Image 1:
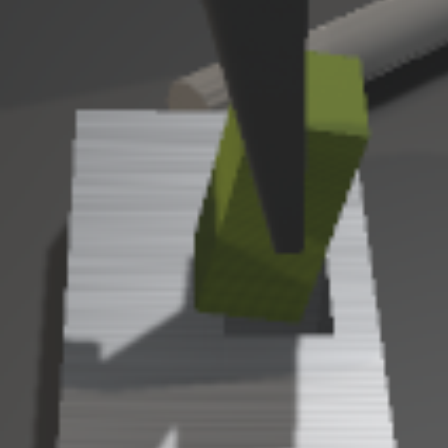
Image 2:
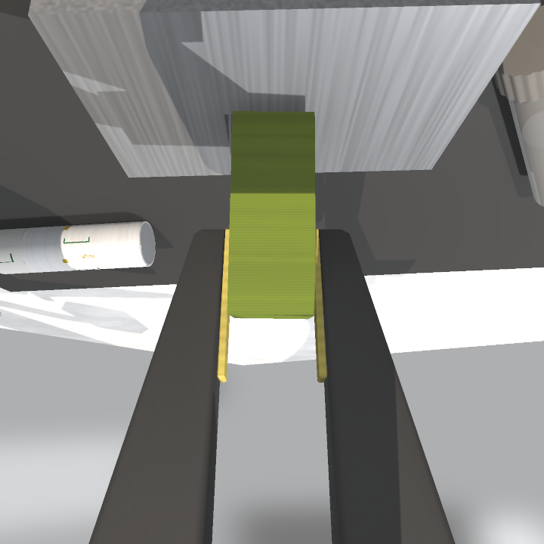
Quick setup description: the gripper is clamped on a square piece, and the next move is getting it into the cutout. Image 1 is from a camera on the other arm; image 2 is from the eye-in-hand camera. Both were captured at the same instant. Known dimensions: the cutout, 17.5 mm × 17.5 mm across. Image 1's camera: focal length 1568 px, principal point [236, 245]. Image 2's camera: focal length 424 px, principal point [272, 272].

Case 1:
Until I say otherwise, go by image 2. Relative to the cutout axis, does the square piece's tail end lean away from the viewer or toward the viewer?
Away

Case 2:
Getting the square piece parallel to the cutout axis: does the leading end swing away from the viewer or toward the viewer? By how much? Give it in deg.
Away, 9.1 degrees

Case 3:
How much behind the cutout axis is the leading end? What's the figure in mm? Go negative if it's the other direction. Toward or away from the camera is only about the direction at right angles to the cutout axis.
-4.9

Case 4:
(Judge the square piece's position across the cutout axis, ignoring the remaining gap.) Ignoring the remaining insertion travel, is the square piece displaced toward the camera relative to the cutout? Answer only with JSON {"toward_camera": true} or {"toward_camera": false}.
{"toward_camera": true}

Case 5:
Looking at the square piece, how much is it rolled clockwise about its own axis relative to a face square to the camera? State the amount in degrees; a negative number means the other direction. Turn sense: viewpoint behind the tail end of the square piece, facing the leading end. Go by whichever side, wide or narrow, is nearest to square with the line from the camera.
-0.1

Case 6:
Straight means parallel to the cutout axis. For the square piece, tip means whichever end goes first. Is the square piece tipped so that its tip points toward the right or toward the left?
Its tip points toward the right.

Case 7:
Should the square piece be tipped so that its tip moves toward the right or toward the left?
Its tip should move toward the left.
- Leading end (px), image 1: [246, 277]
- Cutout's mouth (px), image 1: [276, 294]
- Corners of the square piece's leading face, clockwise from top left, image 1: [194, 233], [293, 245], [299, 323], [195, 312]
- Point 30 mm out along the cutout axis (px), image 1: [290, 156]
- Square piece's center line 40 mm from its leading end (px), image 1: [305, 96]
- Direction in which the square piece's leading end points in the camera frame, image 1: [-0.21, 0.67, 0.72]
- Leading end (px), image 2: [273, 131]
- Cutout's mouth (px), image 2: [265, 138]
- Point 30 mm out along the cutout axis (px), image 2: [268, 257]
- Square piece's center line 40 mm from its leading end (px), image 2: [271, 309]
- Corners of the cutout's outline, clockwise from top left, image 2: [224, 114], [304, 112], [299, 158], [231, 159]
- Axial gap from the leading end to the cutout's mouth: 1.8 mm
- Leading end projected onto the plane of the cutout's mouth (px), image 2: [273, 124]
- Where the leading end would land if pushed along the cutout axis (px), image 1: [245, 285]
